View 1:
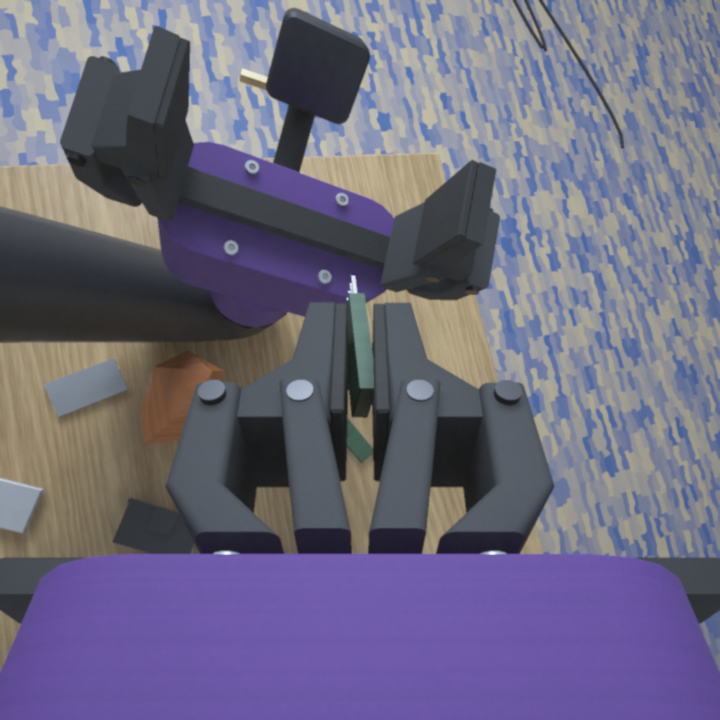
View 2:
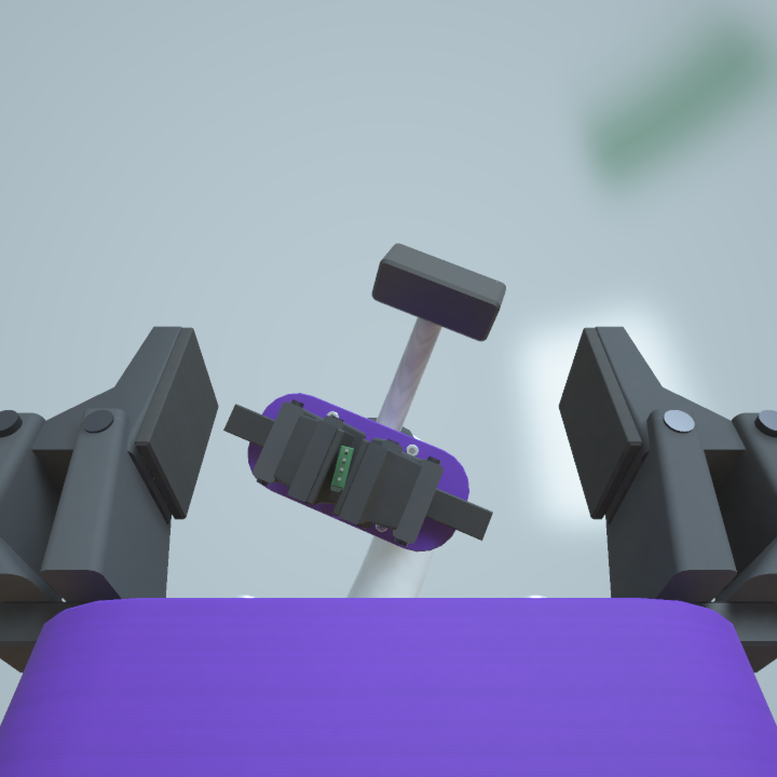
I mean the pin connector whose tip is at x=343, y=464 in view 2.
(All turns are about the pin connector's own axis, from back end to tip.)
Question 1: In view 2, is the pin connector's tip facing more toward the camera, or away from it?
toward
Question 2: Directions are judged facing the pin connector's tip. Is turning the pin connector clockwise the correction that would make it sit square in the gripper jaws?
yes
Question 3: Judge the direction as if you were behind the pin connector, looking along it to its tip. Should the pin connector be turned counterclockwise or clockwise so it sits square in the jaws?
counterclockwise
